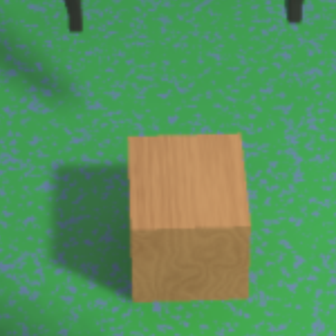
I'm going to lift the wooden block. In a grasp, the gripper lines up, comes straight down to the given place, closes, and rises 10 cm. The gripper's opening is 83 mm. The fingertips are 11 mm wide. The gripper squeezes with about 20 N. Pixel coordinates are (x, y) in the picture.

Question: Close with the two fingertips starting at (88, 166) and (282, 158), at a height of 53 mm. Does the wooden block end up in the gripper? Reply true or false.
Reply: false
